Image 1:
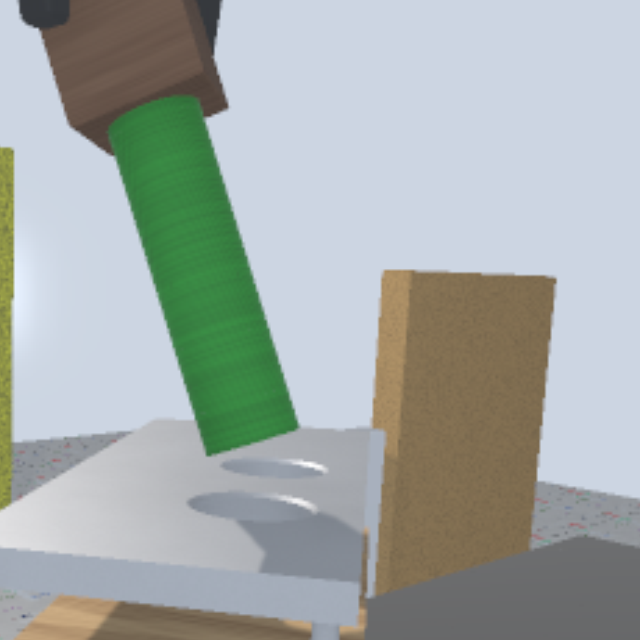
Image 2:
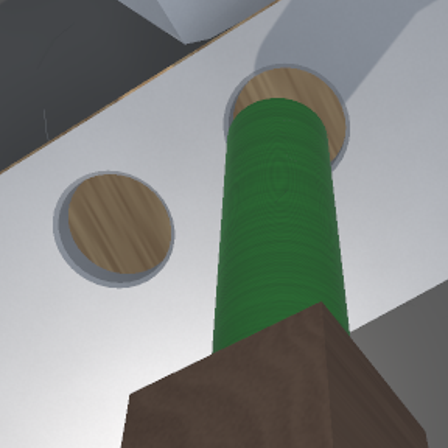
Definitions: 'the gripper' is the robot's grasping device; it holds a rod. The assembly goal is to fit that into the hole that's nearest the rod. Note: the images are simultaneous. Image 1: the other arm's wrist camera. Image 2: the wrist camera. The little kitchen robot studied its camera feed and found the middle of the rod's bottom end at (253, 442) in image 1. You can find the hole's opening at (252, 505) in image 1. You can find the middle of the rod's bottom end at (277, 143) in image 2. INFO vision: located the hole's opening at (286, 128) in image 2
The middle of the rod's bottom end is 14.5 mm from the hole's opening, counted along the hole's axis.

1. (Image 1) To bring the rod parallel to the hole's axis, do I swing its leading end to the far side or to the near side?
Far side

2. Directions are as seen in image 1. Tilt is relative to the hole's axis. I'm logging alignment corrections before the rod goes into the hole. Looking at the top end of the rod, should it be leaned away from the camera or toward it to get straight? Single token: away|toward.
toward

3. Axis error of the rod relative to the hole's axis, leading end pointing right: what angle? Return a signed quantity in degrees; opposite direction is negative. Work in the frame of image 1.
19.7

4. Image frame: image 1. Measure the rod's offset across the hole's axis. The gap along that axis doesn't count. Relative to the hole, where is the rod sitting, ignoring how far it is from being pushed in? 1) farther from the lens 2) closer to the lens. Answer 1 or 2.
1

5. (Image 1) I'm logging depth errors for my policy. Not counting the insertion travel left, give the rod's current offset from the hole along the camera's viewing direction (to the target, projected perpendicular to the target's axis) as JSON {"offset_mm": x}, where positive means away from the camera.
{"offset_mm": 1}
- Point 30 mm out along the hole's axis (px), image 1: (258, 375)
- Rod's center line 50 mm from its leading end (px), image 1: (188, 233)
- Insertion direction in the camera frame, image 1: [-0.02, 0.99, 0.17]
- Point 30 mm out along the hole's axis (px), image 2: (271, 152)
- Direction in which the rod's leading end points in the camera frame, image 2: [-0.09, -0.61, 0.79]
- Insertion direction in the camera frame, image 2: [0.01, -0.30, 0.96]
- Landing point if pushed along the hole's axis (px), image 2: (284, 132)
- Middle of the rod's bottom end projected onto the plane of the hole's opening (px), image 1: (250, 504)

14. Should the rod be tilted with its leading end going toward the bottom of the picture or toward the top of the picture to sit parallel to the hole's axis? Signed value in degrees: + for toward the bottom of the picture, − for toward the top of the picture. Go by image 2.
20.1

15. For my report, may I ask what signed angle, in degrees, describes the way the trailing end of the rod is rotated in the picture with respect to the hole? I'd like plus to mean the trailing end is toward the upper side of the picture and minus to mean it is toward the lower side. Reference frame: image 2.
-20.1°
